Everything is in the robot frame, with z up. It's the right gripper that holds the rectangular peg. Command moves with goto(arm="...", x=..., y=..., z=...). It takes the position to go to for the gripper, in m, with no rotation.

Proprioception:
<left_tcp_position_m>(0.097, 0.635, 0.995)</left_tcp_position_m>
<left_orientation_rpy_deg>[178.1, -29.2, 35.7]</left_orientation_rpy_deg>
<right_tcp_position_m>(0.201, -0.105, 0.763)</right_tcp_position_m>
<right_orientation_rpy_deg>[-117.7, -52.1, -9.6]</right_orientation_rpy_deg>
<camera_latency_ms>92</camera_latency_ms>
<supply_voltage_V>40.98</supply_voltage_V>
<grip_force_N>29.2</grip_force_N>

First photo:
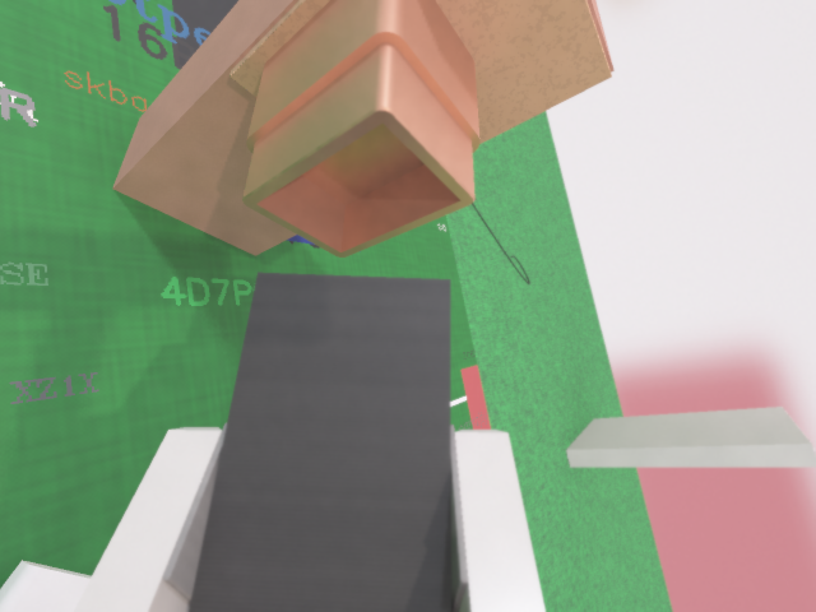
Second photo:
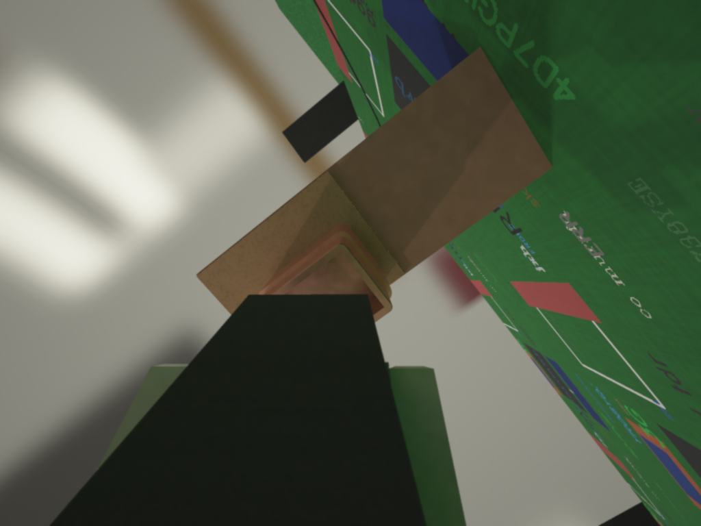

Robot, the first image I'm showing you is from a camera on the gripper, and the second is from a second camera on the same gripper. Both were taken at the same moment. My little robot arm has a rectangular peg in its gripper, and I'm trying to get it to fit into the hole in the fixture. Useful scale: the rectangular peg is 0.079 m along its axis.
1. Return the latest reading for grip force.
29.2 N
